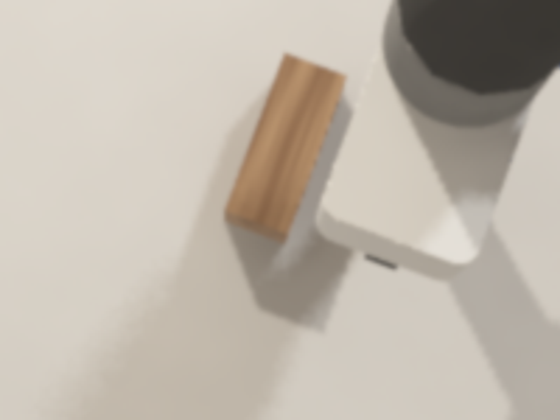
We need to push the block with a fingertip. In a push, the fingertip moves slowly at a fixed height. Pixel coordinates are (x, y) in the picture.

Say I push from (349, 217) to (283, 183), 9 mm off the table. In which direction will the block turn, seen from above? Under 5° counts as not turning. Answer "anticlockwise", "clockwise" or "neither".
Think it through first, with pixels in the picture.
In the picture, it goes mostly left.
The center of mass is at (284, 149).
The push's line passes below the center of mass.
Pushing left, below the center of mass, turns it clockwise.
Answer: clockwise
